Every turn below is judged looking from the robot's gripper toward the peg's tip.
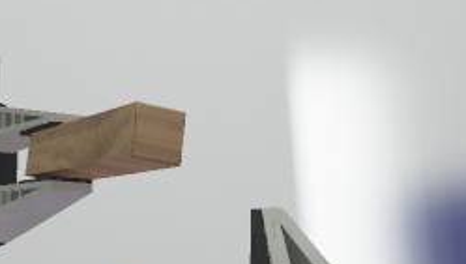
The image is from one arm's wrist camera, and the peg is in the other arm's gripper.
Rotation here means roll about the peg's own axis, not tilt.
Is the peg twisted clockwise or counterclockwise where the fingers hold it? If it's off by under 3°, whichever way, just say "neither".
Counterclockwise
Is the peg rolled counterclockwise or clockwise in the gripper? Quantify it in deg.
Counterclockwise, 6°
